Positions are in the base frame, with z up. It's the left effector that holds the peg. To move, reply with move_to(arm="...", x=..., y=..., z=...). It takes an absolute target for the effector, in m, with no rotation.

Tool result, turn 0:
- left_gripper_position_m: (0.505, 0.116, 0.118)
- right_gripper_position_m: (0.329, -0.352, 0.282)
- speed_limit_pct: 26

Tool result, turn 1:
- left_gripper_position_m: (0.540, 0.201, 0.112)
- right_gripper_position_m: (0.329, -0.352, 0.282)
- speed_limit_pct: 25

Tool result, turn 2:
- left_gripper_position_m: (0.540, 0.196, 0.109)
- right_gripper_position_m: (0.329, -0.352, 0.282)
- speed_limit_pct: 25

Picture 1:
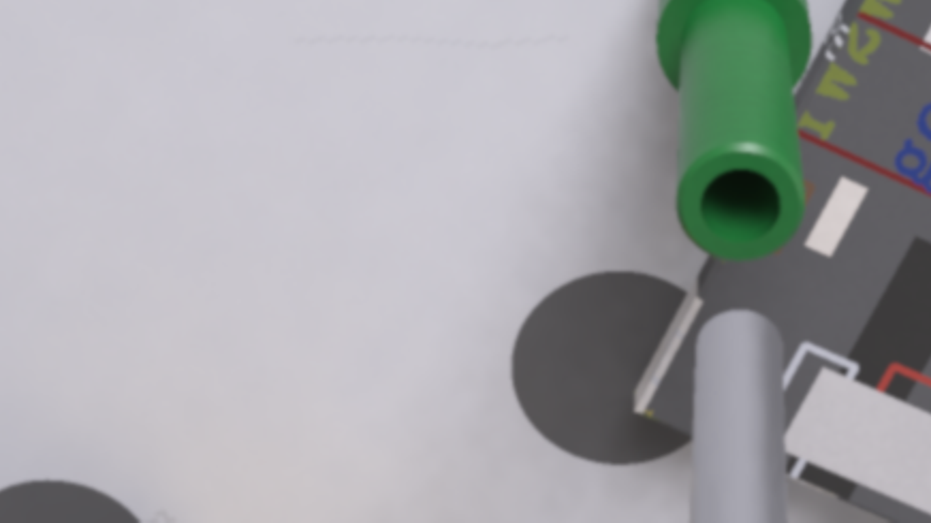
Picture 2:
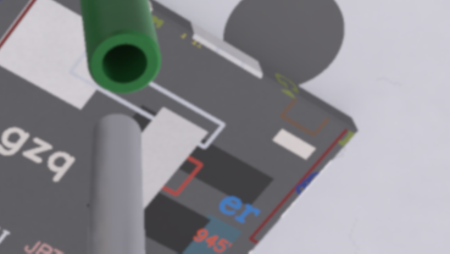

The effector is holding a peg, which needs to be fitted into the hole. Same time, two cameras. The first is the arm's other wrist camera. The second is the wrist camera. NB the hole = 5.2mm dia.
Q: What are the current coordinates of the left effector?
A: (0.540, 0.196, 0.109)
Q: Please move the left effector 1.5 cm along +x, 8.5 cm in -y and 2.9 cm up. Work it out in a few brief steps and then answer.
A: Now at (0.540, 0.196, 0.109)
Move by (0.015, -0.085, 0.029)
x: 0.540 + 0.015 = 0.555
y: 0.196 - 0.085 = 0.111
z: 0.109 + 0.029 = 0.138
Answer: move_to(arm="left", x=0.555, y=0.111, z=0.138)
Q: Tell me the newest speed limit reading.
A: 25%
